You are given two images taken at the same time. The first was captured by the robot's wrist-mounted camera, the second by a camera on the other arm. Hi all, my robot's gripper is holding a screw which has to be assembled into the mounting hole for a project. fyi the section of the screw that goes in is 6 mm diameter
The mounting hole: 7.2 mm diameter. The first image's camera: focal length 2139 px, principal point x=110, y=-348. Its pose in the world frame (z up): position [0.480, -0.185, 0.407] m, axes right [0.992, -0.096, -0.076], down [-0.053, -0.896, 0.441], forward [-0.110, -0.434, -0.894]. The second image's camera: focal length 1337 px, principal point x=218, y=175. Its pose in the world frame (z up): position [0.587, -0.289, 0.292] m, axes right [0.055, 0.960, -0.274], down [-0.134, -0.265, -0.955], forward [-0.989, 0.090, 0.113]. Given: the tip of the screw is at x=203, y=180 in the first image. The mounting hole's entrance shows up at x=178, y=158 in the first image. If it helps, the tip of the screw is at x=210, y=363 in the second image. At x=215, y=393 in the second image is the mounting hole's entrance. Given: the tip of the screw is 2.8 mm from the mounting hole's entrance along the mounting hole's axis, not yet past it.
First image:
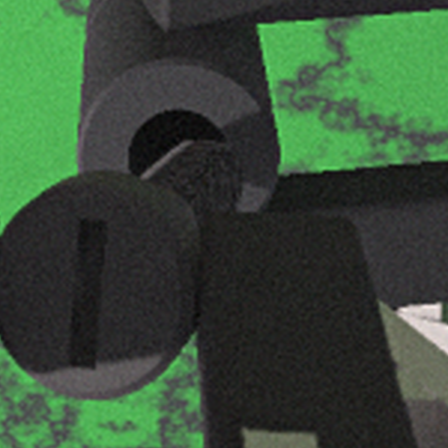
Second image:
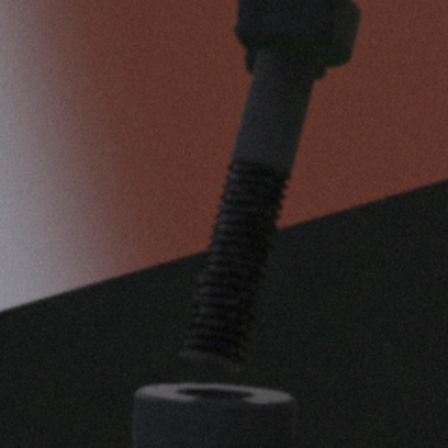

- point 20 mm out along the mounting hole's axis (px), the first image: x=185, y=276
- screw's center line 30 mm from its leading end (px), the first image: x=110, y=271
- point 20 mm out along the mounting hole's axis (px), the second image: x=226, y=170
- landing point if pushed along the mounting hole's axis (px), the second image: x=208, y=395
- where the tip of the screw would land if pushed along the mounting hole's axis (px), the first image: x=201, y=166
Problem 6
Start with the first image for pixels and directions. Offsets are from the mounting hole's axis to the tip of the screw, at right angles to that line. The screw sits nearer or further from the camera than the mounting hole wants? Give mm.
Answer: Further, 0.7 mm.
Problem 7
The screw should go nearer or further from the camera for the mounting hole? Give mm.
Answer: Nearer, 0.7 mm.
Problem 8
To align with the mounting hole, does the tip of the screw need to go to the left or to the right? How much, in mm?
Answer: left, 1.6 mm
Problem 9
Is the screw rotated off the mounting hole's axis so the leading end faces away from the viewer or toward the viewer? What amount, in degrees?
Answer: away, 13°
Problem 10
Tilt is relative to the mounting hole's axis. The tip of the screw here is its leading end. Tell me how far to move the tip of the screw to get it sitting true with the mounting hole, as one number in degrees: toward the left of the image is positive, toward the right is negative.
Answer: 11°
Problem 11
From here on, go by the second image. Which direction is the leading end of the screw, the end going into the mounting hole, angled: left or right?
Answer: left
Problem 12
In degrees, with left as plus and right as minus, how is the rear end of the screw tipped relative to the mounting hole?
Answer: -12°
